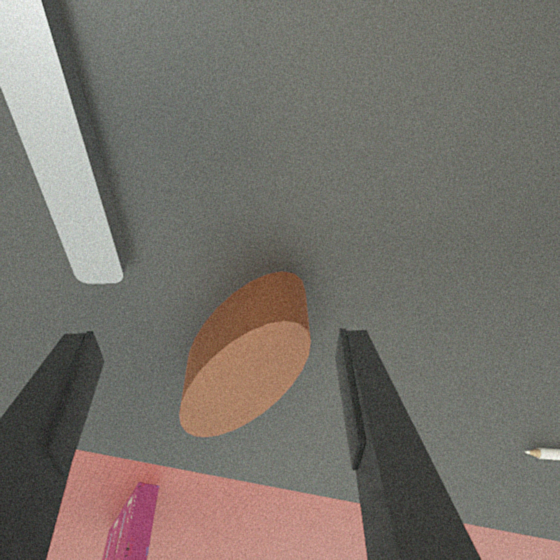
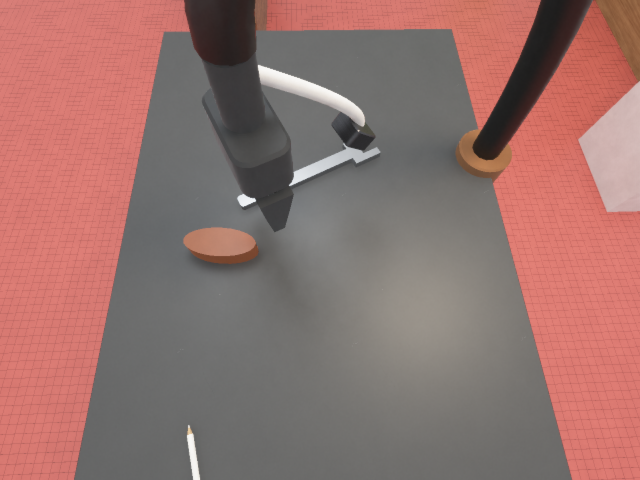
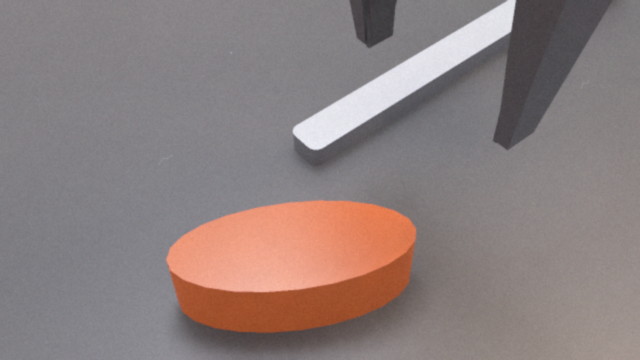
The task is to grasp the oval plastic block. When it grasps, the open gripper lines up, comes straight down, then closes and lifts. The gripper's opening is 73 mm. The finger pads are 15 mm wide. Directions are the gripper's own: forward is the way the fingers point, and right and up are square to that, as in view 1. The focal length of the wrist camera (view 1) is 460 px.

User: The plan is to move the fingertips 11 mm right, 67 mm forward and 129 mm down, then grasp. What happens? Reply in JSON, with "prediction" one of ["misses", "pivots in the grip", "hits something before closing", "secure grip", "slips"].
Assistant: {"prediction": "hits something before closing"}
